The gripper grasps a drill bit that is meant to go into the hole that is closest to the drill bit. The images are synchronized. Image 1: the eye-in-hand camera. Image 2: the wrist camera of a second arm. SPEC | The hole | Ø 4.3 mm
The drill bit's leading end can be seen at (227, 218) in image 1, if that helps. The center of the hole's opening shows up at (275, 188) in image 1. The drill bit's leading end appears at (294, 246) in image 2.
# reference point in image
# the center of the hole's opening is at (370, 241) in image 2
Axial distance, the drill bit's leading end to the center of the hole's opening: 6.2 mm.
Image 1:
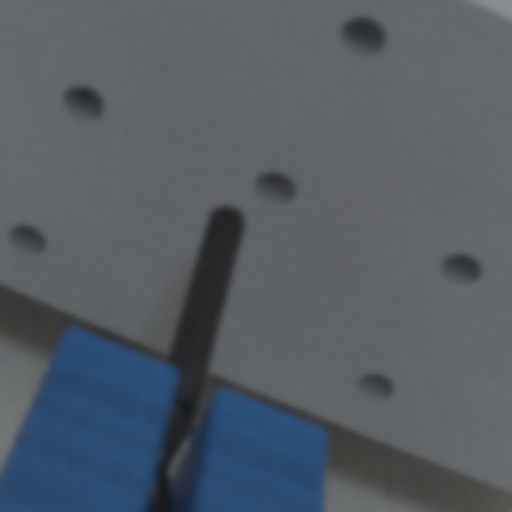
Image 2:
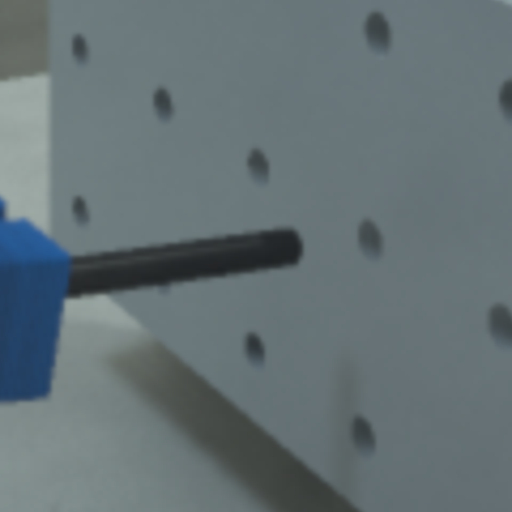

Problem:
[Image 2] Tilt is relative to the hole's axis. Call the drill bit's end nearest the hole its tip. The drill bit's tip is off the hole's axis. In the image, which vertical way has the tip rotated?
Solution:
Down
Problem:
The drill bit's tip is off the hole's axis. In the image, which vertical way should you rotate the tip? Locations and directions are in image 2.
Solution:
Up
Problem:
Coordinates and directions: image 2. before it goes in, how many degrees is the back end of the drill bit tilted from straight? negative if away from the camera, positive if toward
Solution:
+2°
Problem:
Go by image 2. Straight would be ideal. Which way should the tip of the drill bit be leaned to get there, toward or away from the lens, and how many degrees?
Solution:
Toward the lens, 2°
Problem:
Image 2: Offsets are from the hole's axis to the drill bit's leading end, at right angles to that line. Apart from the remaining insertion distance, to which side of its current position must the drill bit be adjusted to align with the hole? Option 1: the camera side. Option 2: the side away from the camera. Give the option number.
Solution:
1
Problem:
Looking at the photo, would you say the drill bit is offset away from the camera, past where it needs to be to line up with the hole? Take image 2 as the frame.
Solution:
Yes
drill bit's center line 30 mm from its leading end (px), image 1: (168, 439)
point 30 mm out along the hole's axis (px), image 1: (215, 414)
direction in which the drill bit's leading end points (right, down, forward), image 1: [0.04, -0.58, 0.82]
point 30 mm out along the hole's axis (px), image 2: (85, 309)
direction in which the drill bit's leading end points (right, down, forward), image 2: [0.84, -0.03, 0.54]
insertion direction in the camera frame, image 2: [0.85, -0.12, 0.52]
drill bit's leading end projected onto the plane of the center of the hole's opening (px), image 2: (349, 233)
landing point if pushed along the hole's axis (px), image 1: (240, 178)
